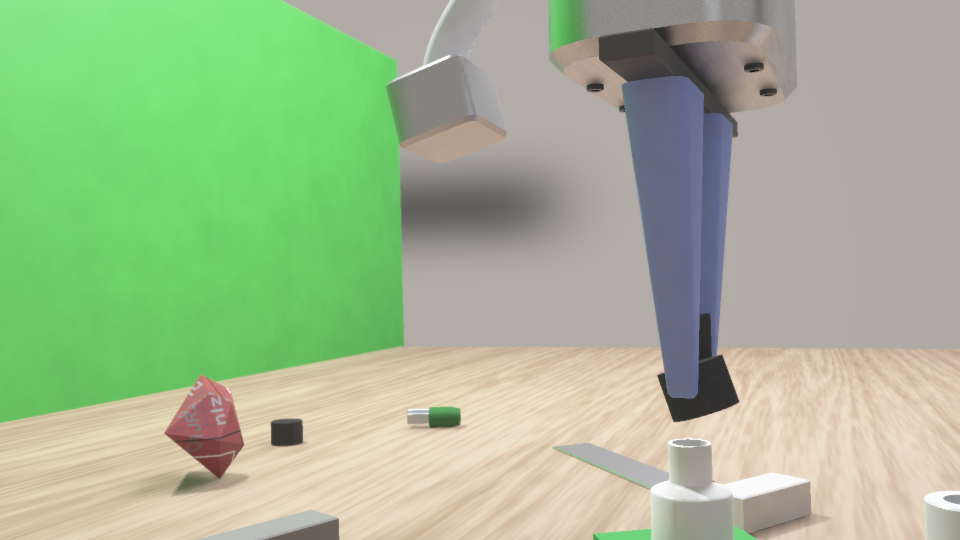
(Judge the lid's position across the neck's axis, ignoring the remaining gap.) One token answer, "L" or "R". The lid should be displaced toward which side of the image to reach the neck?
L
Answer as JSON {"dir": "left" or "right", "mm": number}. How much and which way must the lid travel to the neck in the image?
{"dir": "left", "mm": 5.0}
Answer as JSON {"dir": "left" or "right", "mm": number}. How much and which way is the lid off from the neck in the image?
{"dir": "right", "mm": 5.0}
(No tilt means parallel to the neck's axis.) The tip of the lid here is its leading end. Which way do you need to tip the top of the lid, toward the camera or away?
toward
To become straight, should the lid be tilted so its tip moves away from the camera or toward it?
It should be tilted so its tip moves away from the camera.
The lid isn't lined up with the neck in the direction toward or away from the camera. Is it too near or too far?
Too near
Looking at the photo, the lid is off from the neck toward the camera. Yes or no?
Yes
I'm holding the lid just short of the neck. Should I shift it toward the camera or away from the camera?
I should shift it away from the camera.
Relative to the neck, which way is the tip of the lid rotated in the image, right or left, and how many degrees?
Right, 18 degrees
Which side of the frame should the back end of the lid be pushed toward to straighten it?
Right
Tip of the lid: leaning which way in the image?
Right
